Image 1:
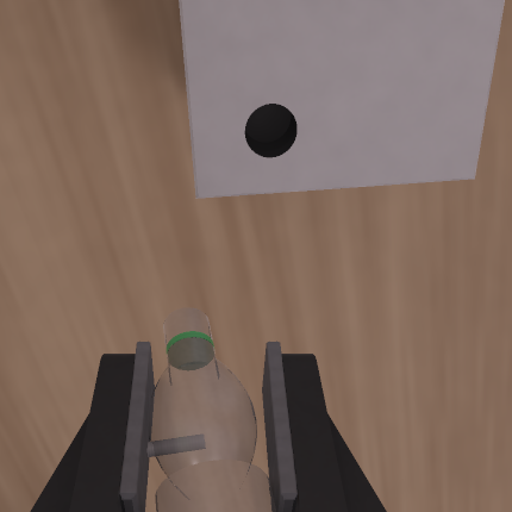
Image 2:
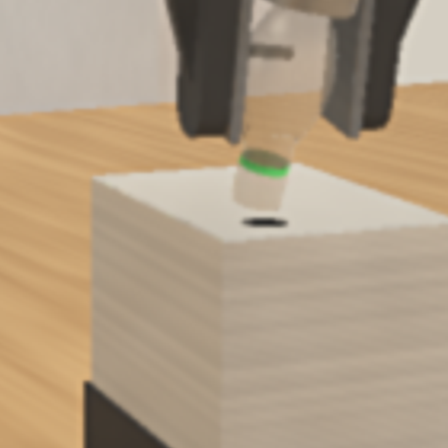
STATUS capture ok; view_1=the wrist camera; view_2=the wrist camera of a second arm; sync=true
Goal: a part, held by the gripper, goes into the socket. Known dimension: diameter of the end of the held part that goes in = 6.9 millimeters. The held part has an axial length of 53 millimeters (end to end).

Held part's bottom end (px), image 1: [186, 323]
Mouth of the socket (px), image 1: [271, 131]
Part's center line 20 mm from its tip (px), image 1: [203, 432]
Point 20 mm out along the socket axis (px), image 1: [286, 177]
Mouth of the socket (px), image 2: [265, 222]
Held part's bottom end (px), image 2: [255, 201]
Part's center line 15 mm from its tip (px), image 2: [280, 98]
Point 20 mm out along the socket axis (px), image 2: [266, 92]
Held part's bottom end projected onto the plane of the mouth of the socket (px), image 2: [254, 265]
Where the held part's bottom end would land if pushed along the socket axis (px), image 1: [187, 295]
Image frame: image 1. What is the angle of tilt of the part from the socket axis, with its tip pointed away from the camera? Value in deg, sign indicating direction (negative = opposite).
-14
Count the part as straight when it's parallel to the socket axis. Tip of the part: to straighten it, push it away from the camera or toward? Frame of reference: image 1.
Away
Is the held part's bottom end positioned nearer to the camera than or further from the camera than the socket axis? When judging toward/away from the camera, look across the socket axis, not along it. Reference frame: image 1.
Further
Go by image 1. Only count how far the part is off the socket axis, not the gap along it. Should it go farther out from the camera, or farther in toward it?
Farther in toward the camera, 25 mm.
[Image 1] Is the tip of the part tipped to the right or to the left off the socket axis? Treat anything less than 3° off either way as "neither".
Left
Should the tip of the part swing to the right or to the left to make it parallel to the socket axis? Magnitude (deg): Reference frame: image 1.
Right, 7°
